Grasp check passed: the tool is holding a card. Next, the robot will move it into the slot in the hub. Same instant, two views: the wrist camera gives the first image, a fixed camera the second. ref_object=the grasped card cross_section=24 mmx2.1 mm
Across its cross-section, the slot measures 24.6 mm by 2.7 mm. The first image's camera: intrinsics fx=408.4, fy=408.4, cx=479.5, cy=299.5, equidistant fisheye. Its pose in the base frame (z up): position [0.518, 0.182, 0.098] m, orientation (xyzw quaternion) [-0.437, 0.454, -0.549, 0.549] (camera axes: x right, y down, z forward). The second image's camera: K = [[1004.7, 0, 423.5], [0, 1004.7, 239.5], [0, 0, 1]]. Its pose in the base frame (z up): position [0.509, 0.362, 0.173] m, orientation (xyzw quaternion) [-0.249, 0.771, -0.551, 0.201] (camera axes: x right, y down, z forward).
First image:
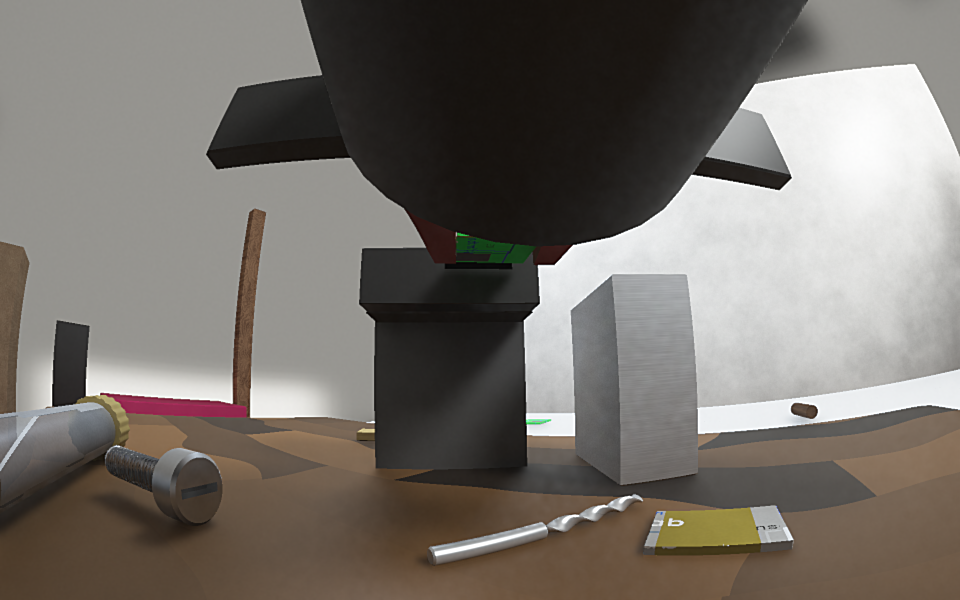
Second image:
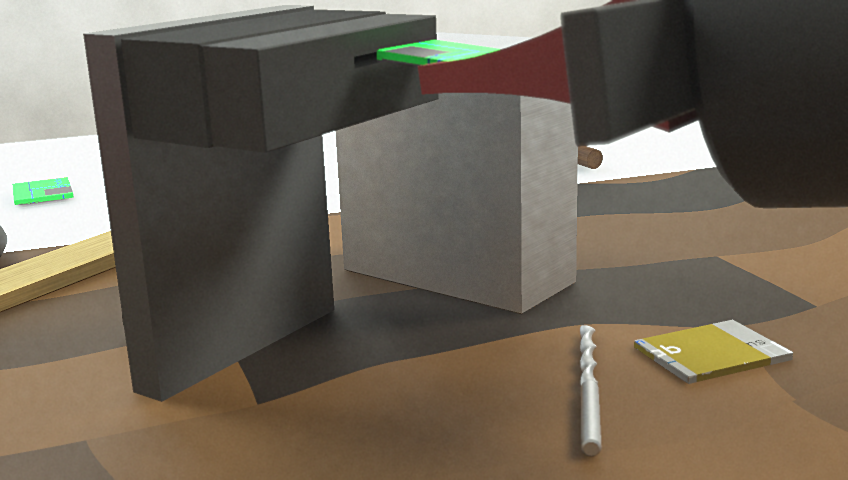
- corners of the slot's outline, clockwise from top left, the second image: (353, 56), (415, 43), (416, 54), (354, 68)
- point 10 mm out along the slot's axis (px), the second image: (421, 57)
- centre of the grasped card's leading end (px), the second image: (407, 49)
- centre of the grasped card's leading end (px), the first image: (489, 259)
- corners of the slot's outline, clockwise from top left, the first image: (444, 262), (512, 262), (512, 269), (444, 269)
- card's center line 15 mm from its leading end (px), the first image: (493, 249)
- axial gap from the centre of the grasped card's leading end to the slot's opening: 3 mm
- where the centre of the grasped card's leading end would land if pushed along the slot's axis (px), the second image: (395, 48)

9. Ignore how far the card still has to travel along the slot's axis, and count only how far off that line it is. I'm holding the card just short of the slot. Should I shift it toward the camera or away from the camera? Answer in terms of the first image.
I should shift it toward the camera.

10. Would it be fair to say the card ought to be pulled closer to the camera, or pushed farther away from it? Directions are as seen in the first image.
pulled
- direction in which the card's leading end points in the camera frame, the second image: [-0.83, -0.22, 0.52]
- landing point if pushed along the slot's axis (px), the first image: (488, 262)
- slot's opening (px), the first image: (478, 265)
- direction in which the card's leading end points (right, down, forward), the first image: [-0.07, 0.13, 0.99]
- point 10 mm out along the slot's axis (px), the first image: (480, 257)
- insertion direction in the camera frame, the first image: [-0.08, 0.21, 0.98]
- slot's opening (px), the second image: (386, 55)
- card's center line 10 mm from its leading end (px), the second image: (442, 54)

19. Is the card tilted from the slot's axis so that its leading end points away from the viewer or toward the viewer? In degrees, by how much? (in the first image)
away, 4°

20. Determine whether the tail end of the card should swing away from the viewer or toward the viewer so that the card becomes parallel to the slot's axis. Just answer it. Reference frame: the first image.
away
